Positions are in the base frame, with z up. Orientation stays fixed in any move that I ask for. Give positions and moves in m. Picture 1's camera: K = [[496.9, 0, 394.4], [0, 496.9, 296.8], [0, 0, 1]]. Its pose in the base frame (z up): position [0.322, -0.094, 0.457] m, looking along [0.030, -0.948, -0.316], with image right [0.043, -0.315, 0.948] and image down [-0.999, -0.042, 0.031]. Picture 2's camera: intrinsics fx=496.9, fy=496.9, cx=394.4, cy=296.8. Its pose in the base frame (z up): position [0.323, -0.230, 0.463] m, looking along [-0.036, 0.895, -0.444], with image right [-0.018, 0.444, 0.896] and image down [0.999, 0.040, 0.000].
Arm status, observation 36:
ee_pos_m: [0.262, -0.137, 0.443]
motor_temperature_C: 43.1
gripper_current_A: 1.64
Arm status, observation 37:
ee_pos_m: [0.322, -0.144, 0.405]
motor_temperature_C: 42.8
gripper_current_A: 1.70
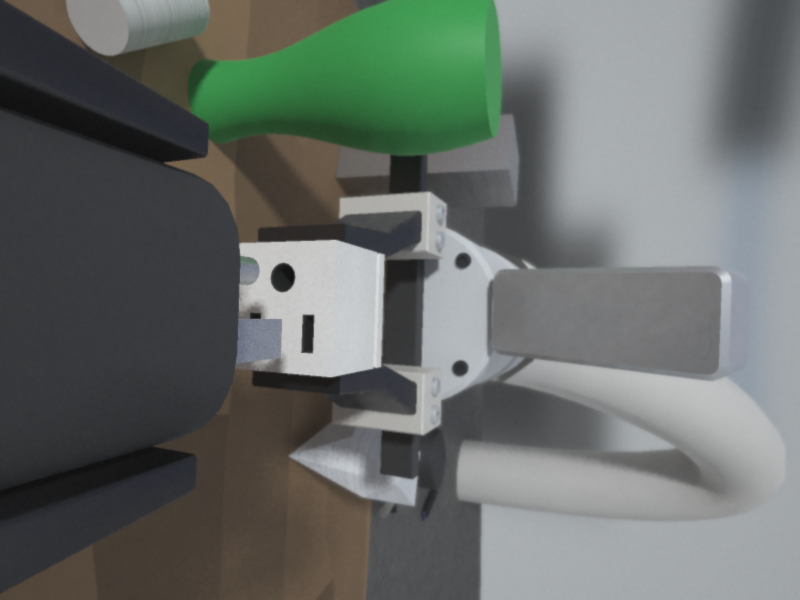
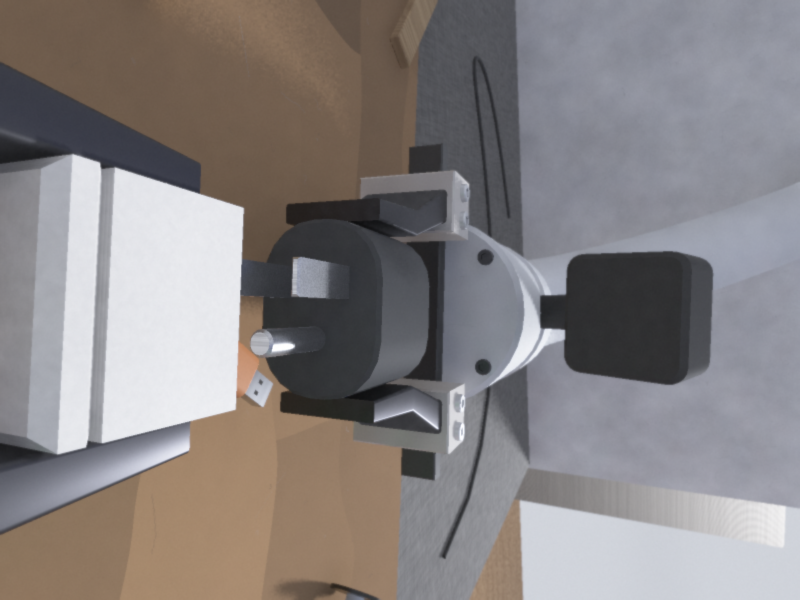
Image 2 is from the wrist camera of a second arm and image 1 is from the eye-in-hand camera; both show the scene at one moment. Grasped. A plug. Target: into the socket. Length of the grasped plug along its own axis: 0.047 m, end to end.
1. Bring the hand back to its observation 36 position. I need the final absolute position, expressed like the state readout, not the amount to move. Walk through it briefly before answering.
Now at [0.322, -0.144, 0.405]
Move by [-0.060, 0.007, 0.038]
x: 0.322 - 0.060 = 0.262
y: -0.144 + 0.007 = -0.137
z: 0.405 + 0.038 = 0.443
=> [0.262, -0.137, 0.443]

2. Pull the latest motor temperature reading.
42.8 C

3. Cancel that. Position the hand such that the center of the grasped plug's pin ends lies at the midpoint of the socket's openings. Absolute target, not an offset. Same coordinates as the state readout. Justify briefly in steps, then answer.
Now at [0.322, -0.144, 0.405]
Move by [0.000, -0.015, -0.003]
x: 0.322 + 0.000 = 0.322
y: -0.144 - 0.015 = -0.159
z: 0.405 - 0.003 = 0.402
=> [0.322, -0.159, 0.402]

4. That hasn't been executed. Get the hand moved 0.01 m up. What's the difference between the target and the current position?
[0.000, 0.000, 0.010]
